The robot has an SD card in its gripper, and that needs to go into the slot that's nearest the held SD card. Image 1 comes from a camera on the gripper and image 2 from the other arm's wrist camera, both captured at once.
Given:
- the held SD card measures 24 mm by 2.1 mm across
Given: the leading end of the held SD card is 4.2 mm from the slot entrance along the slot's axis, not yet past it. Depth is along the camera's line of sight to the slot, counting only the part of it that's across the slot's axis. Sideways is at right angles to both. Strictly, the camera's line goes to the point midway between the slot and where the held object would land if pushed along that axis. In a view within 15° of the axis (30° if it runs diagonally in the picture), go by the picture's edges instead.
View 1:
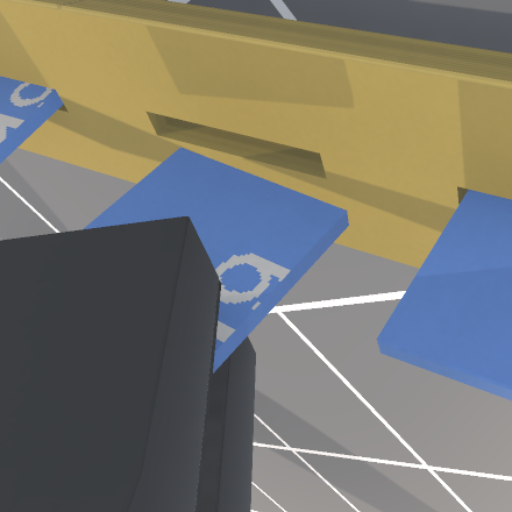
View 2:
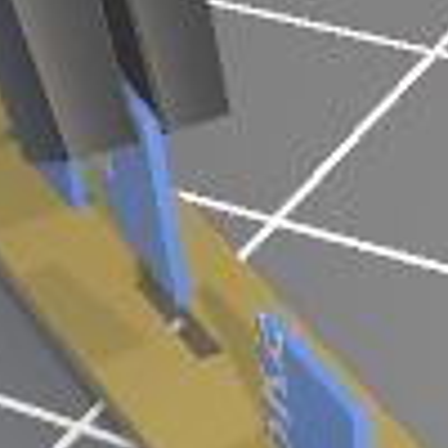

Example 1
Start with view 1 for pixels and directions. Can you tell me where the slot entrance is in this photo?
(232, 143)
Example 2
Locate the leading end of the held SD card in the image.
(261, 183)
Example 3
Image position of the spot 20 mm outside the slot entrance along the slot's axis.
(128, 263)
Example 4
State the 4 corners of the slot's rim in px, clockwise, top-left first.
(145, 111), (319, 153), (326, 179), (157, 135)
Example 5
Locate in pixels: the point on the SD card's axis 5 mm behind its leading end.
(233, 209)
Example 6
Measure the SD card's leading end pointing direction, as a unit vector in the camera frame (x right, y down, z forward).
[0.57, -0.67, 0.48]
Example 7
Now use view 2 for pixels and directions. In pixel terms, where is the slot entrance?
(169, 306)
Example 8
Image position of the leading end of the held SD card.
(147, 255)
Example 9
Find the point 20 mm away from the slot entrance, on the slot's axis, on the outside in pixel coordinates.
(155, 187)
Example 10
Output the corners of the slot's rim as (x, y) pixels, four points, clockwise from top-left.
(118, 265), (142, 256), (224, 350), (199, 360)
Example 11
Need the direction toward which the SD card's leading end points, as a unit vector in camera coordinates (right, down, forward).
[0.13, 0.72, 0.68]
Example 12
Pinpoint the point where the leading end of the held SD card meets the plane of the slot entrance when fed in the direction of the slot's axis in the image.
(150, 280)
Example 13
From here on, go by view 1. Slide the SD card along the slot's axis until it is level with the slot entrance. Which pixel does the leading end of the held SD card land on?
(281, 158)
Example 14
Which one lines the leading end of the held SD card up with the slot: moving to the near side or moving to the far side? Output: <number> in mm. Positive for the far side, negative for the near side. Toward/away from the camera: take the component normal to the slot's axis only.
4
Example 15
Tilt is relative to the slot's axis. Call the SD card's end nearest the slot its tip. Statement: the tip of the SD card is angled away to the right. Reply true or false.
true
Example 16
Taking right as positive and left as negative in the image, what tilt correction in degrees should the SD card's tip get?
-6°
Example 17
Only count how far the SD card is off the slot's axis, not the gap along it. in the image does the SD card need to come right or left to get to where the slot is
left
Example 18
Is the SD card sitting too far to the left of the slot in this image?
No
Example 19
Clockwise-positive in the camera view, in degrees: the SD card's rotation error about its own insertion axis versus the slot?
2°
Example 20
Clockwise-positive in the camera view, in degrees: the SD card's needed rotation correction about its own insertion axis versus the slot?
-2°
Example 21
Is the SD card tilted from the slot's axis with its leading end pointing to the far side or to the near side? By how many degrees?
0°
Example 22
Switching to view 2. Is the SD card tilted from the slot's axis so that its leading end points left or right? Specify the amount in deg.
3° right
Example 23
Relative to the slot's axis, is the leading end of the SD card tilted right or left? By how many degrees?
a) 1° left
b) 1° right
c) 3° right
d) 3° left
c
